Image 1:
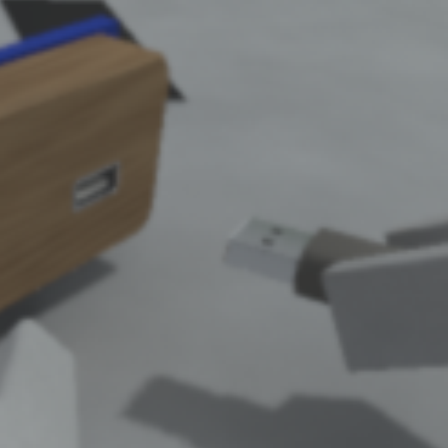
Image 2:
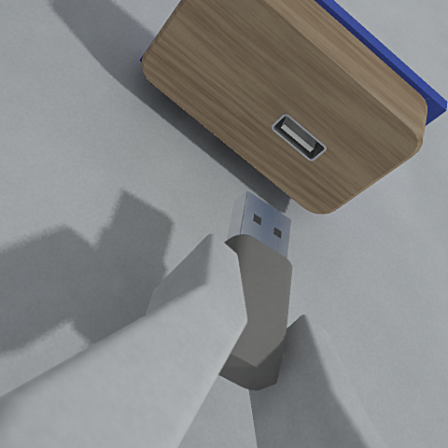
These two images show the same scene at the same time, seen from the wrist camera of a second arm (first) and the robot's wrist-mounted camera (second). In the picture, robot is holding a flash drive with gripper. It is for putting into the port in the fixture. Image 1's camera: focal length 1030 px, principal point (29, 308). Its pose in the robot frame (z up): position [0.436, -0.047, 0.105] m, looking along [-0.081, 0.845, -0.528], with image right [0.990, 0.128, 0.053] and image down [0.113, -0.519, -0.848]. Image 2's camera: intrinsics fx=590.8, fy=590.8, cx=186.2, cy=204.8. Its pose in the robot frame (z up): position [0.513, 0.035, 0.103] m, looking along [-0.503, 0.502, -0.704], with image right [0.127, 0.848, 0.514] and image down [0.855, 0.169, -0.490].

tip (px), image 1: (236, 239)
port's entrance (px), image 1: (96, 186)
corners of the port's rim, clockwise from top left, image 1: (75, 183), (117, 163), (115, 189), (73, 209)
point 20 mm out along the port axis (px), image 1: (186, 223)
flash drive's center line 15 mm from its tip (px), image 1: (324, 265)
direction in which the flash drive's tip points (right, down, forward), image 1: [-0.87, -0.30, 0.38]
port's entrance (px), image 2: (298, 137)
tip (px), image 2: (263, 209)
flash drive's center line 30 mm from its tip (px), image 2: (243, 338)
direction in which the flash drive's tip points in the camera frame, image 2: [0.19, -0.73, 0.65]
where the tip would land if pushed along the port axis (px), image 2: (298, 129)
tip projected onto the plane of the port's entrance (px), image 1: (91, 181)
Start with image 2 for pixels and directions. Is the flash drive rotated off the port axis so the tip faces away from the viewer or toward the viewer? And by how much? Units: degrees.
toward, 5°
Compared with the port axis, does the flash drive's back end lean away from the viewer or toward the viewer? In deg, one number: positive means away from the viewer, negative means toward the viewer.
5
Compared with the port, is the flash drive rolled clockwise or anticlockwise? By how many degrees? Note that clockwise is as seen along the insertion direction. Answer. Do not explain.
clockwise, 4°
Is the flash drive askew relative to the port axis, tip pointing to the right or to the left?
left
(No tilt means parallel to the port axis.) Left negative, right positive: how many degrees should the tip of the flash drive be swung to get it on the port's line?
11°
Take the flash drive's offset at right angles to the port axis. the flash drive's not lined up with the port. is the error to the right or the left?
to the left
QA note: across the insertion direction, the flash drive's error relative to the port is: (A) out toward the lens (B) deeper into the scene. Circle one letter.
A
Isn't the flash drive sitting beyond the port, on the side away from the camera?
No
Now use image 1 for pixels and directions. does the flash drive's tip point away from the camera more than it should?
no
